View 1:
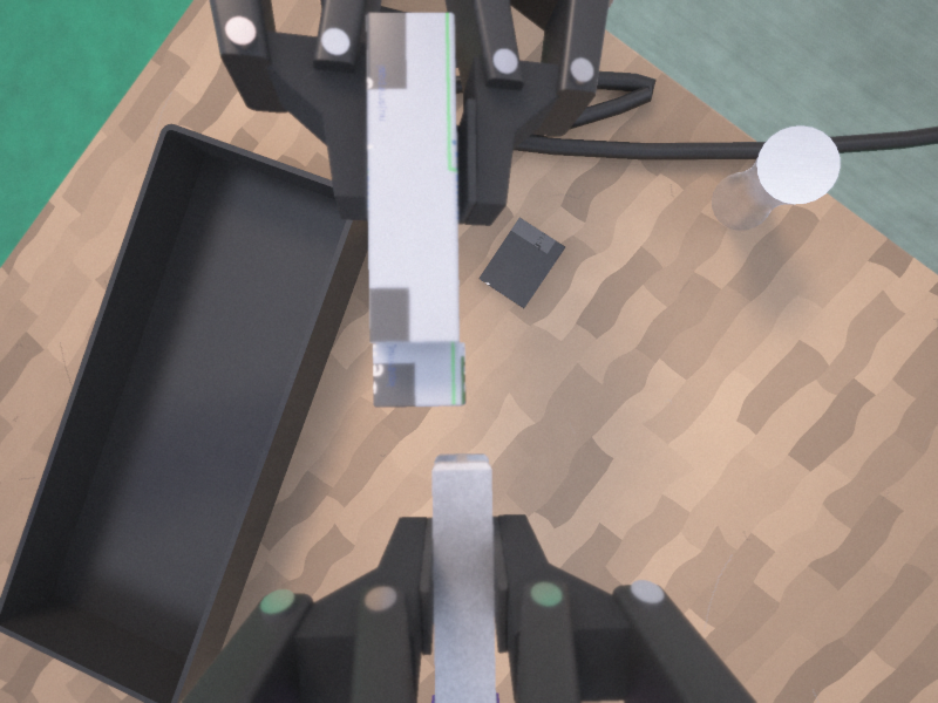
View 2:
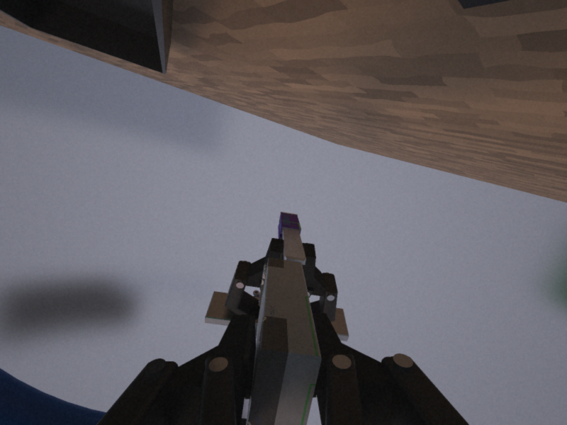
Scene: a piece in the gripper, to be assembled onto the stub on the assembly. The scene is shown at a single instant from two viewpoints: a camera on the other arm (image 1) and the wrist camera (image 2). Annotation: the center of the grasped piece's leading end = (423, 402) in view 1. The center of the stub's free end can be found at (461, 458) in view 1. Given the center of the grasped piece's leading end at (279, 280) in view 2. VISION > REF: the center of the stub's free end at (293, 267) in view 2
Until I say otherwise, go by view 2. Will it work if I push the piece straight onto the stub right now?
Not yet. Move the piece 7.6 mm to the right and 0.6 mm nearer to the camera. Then guide it straight on.

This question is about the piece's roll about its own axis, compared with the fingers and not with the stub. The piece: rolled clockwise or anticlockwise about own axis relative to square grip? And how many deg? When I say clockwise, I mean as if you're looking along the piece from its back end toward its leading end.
10° clockwise

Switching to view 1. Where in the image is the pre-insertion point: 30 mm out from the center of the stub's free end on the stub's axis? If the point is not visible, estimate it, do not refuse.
(459, 307)

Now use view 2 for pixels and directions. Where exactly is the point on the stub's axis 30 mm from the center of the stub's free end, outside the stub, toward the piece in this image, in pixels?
(298, 299)

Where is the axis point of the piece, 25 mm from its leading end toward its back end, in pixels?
(279, 310)

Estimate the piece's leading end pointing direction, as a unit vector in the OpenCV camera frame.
[-0.02, -0.23, 0.97]

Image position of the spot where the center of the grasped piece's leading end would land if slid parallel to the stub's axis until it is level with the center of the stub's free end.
(279, 270)

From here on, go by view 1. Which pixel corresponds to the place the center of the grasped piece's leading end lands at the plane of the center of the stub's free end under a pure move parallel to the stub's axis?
(424, 461)
